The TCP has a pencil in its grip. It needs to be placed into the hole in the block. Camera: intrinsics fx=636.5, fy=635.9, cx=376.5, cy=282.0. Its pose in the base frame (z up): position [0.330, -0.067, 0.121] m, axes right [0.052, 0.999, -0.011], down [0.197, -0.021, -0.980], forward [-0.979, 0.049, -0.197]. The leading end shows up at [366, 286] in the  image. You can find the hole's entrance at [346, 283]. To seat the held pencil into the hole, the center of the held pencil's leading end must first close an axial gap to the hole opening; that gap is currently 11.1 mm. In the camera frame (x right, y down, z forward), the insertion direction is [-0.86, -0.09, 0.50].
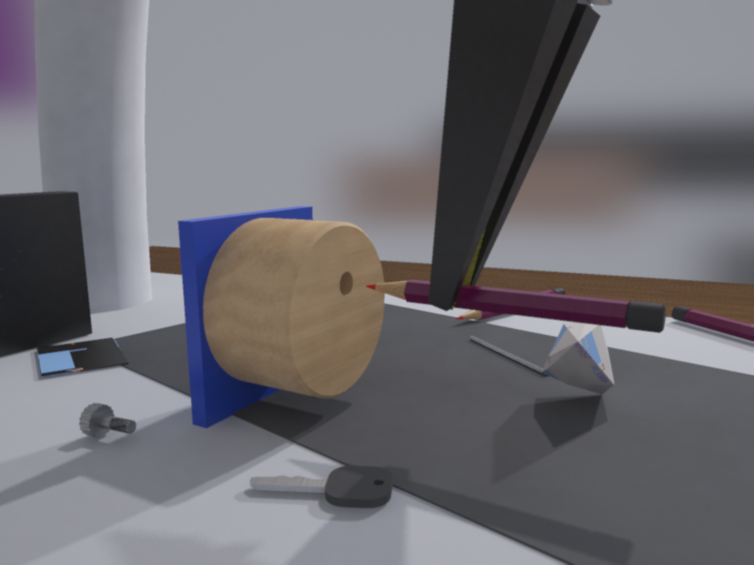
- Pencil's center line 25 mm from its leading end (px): [415, 291]
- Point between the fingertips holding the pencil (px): [448, 303]
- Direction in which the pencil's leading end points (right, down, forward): [-0.86, -0.09, 0.50]
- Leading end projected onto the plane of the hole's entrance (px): [346, 283]
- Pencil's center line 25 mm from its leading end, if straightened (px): [415, 291]
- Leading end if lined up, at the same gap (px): [366, 286]
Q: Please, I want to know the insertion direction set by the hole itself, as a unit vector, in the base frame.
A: [-0.55, -0.83, 0.00]
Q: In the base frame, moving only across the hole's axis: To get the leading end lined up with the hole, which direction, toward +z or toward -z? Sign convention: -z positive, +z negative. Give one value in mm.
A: -0.1
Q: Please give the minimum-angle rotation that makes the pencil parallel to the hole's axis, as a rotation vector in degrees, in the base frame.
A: [0, 0, 0]
